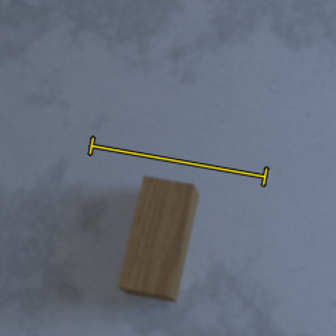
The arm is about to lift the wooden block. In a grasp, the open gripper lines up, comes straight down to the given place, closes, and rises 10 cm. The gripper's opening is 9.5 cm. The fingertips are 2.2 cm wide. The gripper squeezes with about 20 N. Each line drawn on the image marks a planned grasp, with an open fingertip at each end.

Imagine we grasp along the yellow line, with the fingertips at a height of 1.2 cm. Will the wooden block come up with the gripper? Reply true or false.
false
